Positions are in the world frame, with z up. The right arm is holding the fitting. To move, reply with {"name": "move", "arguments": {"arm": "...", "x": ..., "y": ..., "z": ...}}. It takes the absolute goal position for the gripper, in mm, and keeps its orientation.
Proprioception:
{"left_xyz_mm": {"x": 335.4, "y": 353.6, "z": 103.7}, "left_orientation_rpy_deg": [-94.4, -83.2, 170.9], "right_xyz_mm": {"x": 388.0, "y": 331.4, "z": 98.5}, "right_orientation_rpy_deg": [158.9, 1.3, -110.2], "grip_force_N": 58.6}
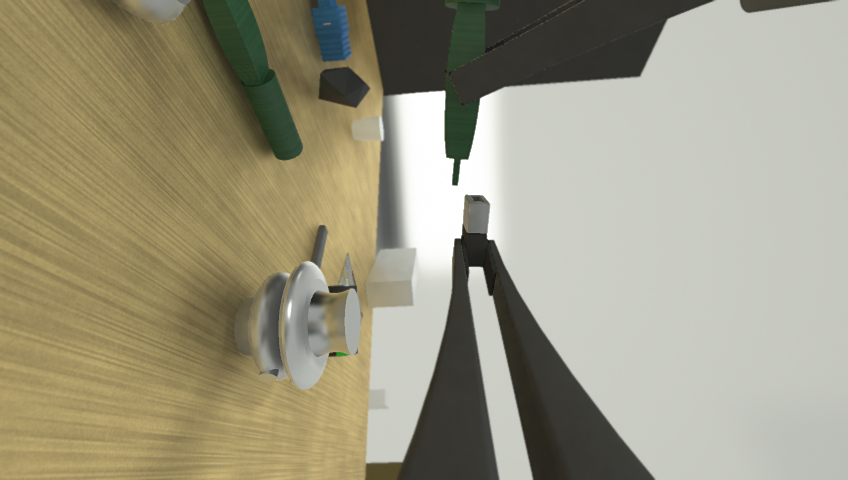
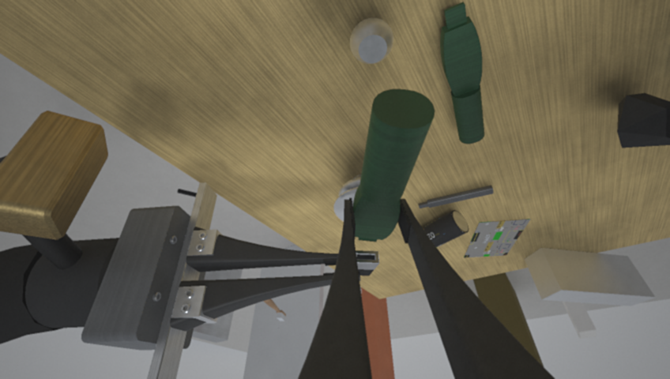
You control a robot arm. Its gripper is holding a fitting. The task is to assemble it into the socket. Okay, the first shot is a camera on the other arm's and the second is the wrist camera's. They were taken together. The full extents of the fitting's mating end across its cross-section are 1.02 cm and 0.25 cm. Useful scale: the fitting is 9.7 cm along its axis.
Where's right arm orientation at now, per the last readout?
[158.9, 1.3, -110.2]
